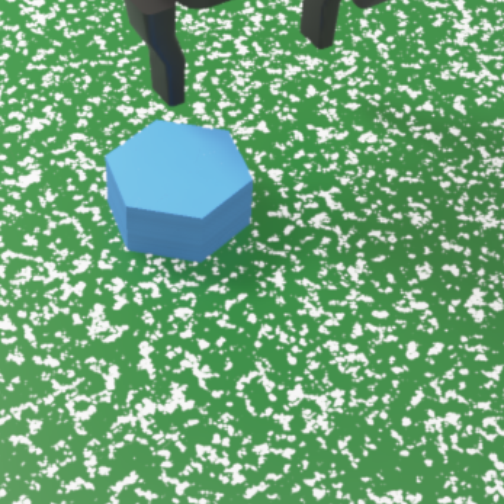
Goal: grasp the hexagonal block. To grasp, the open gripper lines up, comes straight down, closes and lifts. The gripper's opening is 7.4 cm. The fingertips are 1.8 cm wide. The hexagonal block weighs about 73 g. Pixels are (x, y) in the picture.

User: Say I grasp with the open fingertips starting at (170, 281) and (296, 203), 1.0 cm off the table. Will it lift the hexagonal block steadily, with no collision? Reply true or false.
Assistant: false
